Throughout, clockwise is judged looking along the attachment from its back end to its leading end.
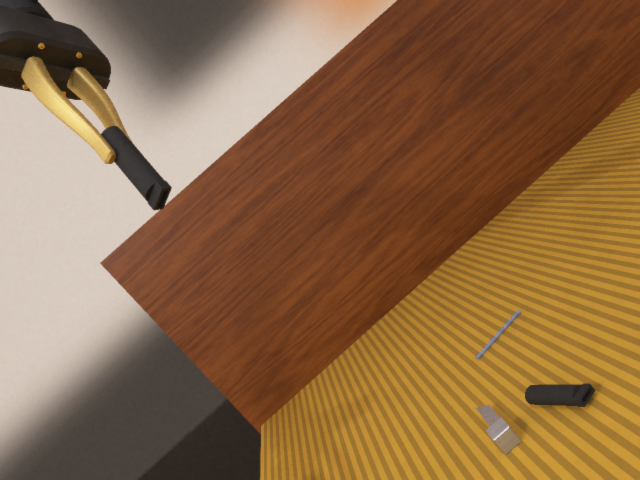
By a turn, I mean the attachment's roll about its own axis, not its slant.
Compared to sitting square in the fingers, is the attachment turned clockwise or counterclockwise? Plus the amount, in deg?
Clockwise, 9 degrees
